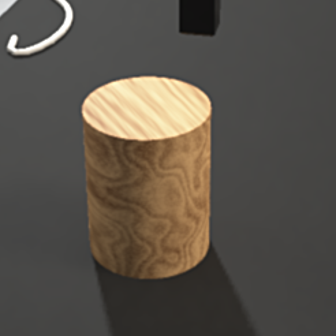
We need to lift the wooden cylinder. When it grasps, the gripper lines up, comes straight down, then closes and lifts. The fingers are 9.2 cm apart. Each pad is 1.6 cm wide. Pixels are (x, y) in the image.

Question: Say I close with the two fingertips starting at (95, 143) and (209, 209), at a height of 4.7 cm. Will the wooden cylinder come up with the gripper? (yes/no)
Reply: yes
